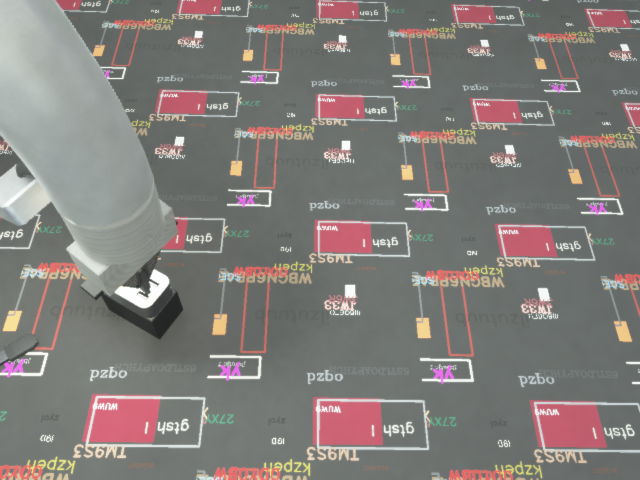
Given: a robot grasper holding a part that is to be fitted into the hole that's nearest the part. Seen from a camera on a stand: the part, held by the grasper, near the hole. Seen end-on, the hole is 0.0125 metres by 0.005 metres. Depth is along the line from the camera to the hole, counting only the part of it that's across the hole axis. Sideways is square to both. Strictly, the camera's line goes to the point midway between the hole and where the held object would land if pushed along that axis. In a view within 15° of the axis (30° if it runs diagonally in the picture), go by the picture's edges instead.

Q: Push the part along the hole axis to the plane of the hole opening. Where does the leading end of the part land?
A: [145, 291]

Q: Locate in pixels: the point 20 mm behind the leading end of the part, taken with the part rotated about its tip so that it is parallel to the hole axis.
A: [140, 279]

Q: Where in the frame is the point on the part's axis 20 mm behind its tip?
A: [141, 280]

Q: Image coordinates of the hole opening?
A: [142, 295]

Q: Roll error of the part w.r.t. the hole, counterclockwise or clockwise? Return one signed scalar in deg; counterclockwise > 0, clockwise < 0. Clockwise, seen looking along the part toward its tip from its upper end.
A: -7

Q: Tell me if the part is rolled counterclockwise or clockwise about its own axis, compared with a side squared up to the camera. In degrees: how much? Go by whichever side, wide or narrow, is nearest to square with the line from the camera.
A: 26° counterclockwise

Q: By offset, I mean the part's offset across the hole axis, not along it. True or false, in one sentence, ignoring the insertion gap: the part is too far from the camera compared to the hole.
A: True, it is too far from the camera.

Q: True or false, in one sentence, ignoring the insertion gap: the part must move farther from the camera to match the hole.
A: False, it must not move farther from the camera.

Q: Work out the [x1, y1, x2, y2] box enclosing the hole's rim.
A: [135, 290, 149, 300]

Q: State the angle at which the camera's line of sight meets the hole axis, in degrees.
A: 32

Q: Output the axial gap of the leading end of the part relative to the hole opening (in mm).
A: 2.5

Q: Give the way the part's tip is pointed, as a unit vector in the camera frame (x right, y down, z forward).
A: [-0.06, 0.55, 0.84]

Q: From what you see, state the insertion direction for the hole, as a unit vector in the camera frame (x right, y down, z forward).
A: [-0.04, 0.56, 0.83]

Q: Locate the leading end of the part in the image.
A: [145, 290]
